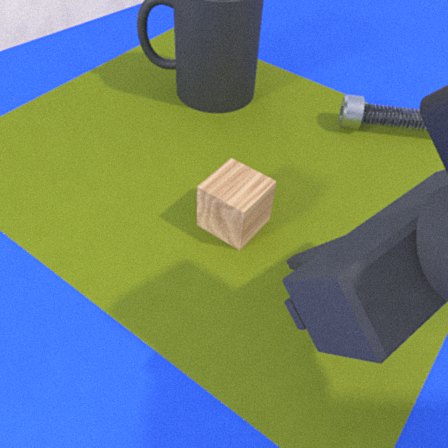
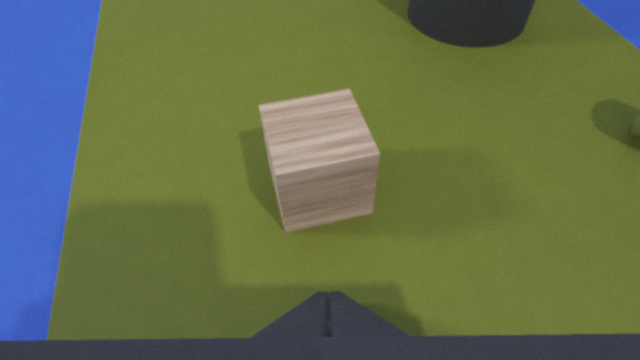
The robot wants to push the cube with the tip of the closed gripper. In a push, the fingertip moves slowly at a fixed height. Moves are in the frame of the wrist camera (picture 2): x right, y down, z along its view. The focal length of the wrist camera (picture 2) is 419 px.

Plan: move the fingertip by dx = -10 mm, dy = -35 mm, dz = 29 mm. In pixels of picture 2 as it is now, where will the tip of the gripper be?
(306, 202)

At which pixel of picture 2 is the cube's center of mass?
(317, 161)

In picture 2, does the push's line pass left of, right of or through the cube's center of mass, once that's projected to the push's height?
Left of it

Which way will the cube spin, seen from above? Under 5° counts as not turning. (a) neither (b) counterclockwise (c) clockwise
c
